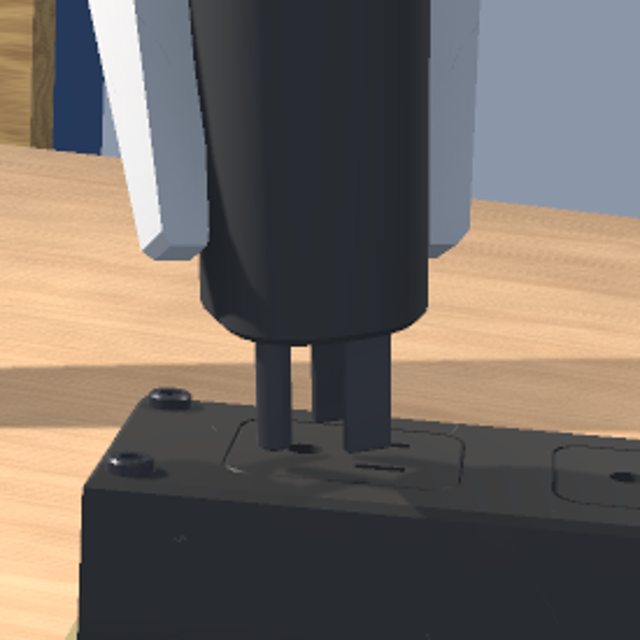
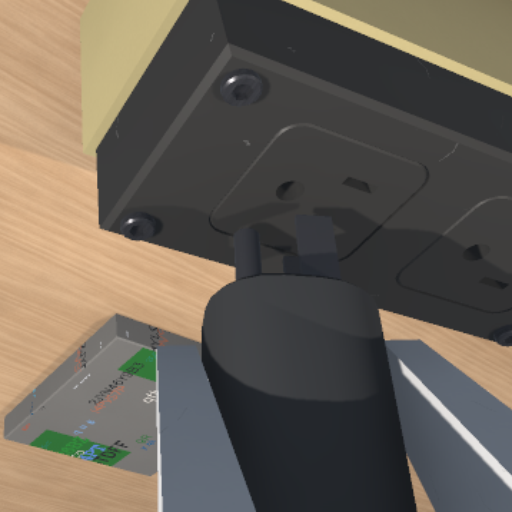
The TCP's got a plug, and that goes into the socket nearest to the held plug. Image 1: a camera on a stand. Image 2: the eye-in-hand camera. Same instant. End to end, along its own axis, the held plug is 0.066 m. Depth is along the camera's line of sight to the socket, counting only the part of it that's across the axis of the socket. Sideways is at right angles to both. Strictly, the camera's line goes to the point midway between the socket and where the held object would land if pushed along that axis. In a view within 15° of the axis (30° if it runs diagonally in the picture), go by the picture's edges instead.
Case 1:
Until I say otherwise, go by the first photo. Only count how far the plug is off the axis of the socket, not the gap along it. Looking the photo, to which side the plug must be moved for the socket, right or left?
Right
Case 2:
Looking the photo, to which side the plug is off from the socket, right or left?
Left
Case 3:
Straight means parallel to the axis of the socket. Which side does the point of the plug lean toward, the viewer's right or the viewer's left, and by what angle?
The viewer's right, 5°
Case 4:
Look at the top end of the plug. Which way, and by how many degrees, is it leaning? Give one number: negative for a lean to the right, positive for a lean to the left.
+5°
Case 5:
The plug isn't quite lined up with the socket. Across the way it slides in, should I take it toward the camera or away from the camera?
away
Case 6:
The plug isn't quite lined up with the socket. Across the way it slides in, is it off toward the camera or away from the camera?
toward
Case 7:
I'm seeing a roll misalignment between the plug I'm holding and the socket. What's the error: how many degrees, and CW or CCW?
25° CCW
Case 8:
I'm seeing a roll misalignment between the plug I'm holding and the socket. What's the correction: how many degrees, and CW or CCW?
25° CW
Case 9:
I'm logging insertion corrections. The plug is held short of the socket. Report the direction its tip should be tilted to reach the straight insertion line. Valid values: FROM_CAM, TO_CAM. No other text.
TO_CAM
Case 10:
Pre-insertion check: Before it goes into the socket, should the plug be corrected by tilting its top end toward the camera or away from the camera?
Its top end should be tilted 6° away from the camera.
